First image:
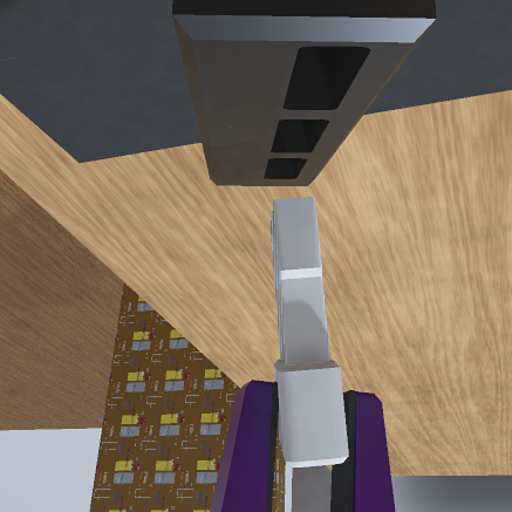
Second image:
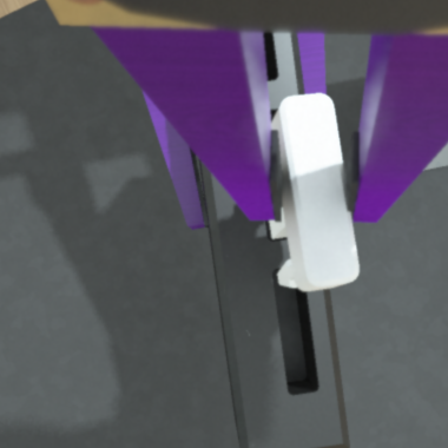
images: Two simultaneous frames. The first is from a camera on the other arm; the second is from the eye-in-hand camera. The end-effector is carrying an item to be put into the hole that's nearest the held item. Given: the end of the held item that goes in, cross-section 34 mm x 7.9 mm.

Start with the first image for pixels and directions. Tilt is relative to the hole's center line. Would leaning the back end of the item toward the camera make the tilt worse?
Yes
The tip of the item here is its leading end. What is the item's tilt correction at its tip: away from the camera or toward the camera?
The tip needs 3° toward the camera.
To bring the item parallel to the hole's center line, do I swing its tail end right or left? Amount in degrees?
left, 4°
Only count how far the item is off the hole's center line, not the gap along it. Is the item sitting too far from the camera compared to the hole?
Yes
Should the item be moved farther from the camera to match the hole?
No
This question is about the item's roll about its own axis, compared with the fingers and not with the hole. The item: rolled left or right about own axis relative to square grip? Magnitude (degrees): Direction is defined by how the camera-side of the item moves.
left, 10°
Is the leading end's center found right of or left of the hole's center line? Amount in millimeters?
left, 1.4 mm
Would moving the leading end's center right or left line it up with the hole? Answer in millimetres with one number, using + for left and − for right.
-1.4
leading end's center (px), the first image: (290, 210)
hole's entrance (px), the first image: (297, 138)
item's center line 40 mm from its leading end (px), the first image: (308, 419)
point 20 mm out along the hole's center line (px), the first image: (298, 243)
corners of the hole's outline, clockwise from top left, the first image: (279, 119), (330, 119), (311, 153), (270, 152)
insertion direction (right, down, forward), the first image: [0.00, -0.97, 0.25]
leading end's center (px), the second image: (285, 223)
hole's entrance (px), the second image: (275, 175)
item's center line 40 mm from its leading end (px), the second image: (315, 194)
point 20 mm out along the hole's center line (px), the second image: (282, 163)
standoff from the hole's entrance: 12.6 mm
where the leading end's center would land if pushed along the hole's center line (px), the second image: (280, 227)
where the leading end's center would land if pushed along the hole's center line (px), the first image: (290, 150)
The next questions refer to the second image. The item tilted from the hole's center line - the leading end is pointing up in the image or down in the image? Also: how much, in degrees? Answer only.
down, 4°
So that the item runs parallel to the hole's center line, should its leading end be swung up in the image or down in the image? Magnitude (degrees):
up, 4°
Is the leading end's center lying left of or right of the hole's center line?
right
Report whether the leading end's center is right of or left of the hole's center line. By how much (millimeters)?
right, 1.4 mm
